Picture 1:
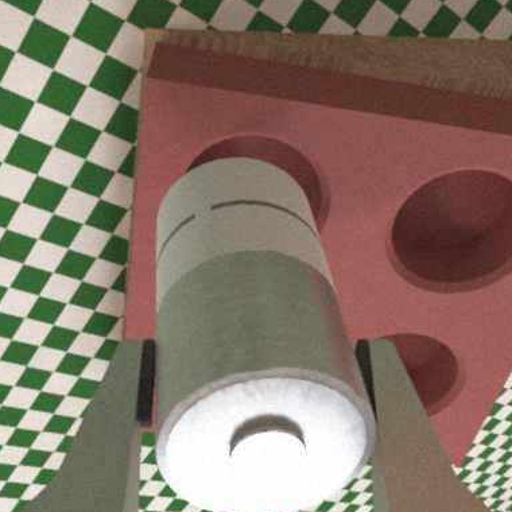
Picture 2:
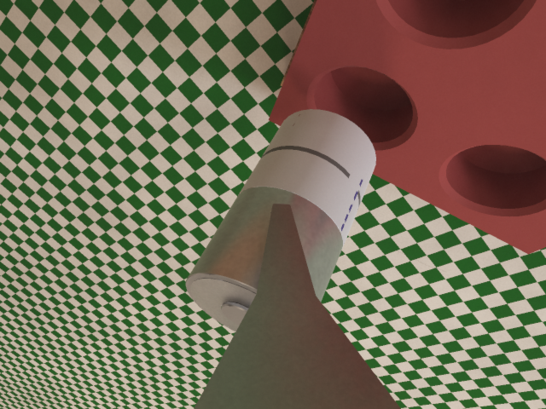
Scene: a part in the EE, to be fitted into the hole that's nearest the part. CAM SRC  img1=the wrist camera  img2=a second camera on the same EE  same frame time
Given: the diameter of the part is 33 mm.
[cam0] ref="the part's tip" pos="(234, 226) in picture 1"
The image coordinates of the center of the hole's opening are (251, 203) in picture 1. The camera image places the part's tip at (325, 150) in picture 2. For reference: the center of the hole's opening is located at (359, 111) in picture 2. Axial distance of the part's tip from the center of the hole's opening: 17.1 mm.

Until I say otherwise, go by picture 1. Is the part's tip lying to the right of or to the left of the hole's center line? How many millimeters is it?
left, 3.6 mm

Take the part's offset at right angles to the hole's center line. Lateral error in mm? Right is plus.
-3.6 mm

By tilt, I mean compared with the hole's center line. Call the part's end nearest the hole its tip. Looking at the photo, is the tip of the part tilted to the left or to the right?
To the left.

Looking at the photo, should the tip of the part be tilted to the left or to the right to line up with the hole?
To the right.

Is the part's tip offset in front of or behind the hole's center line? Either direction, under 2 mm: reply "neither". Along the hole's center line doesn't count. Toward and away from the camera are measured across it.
in front

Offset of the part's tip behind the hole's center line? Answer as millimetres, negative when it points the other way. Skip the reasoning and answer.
-5.2

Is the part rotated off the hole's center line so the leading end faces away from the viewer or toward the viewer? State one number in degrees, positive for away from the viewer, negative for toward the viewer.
2

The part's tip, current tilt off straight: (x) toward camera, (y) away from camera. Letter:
y
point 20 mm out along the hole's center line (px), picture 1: (250, 254)
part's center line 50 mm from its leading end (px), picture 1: (259, 396)
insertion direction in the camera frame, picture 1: [0.00, -0.63, 0.78]
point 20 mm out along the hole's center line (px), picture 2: (340, 156)
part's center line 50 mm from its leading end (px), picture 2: (261, 277)
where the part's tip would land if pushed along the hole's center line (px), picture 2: (342, 112)
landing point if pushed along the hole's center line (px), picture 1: (236, 184)

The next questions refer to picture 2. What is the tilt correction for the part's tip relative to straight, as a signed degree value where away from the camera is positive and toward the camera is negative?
-6°

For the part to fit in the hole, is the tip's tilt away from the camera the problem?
Yes
